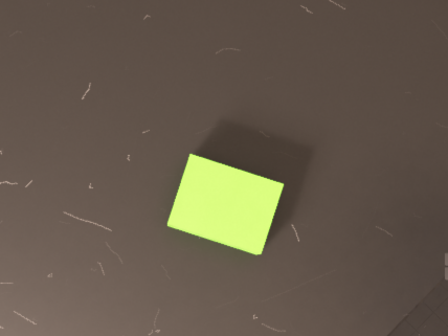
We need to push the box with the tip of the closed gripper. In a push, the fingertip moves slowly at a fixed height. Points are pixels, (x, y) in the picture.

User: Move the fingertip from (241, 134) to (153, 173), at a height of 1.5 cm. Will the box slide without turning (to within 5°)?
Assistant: No.
